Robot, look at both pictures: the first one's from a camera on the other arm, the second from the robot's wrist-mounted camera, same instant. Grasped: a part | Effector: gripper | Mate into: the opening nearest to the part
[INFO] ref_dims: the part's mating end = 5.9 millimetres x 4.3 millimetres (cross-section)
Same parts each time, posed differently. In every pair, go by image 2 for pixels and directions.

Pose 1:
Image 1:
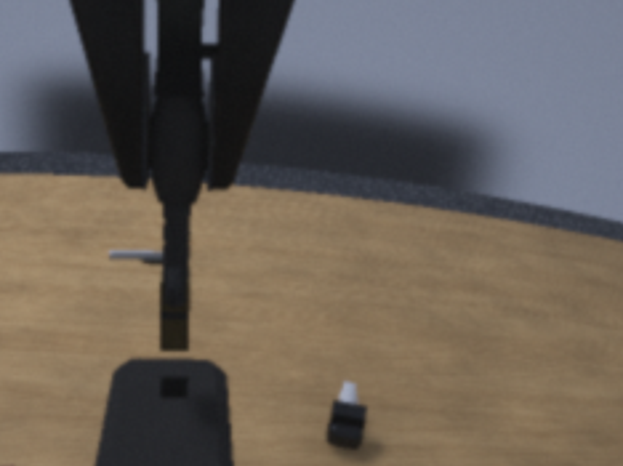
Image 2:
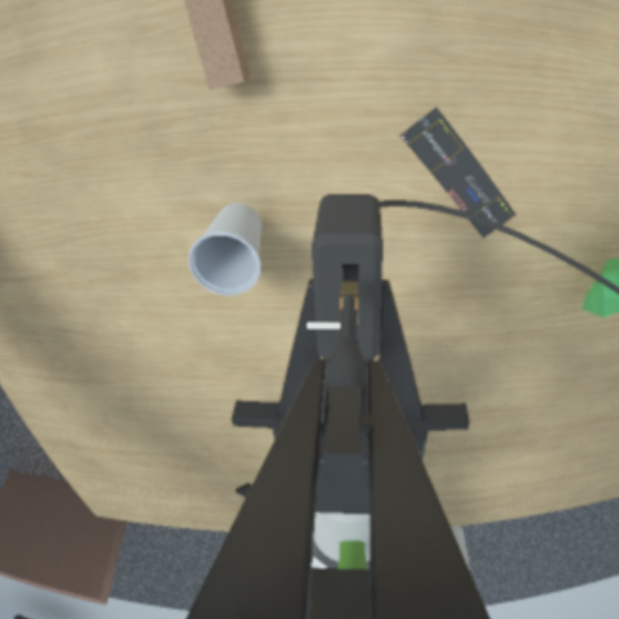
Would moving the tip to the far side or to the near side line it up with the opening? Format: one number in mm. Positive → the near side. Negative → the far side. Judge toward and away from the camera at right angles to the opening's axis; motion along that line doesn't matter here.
0.0

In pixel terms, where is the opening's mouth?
(350, 273)

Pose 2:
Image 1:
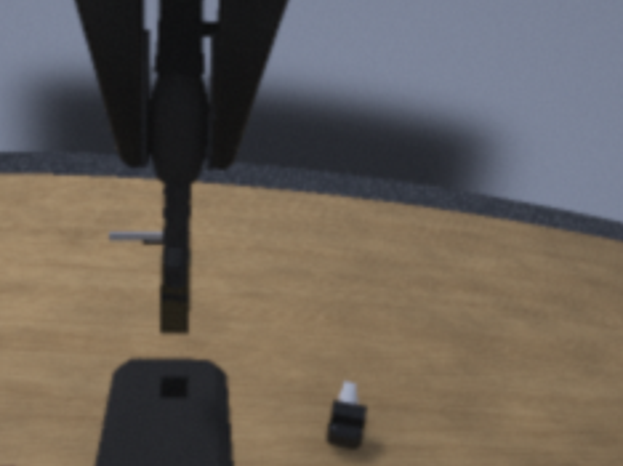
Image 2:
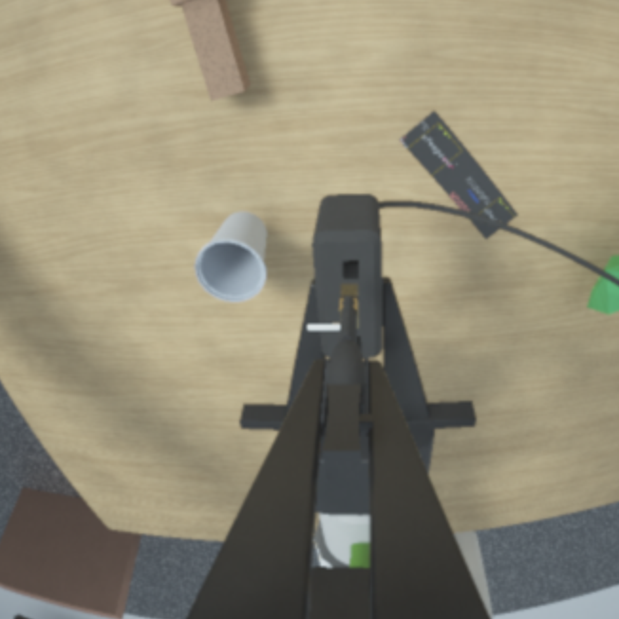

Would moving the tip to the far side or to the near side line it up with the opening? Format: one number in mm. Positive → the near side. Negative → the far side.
0.1

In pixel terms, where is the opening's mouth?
(350, 269)

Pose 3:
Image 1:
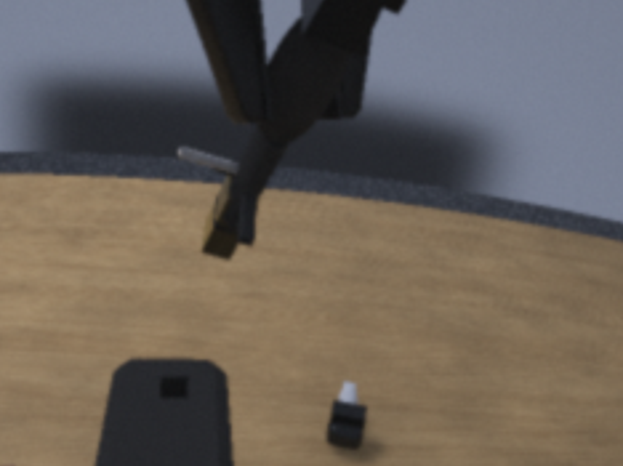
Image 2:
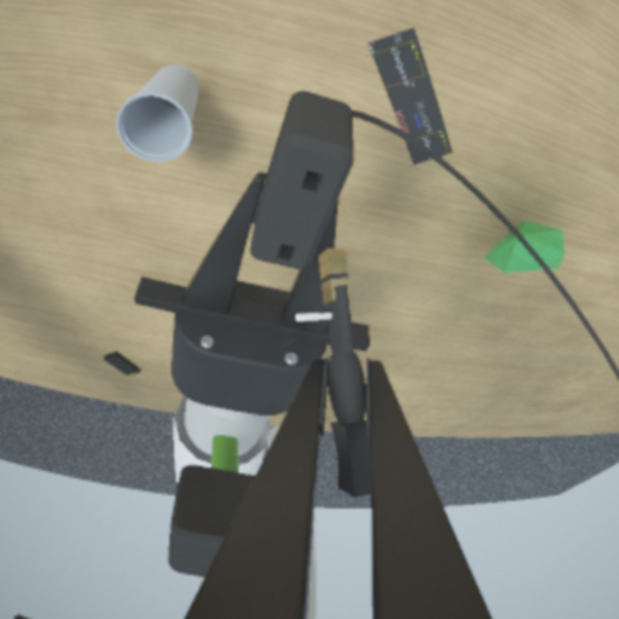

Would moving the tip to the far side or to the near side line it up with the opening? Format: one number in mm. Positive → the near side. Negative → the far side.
1.4

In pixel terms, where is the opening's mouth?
(312, 181)
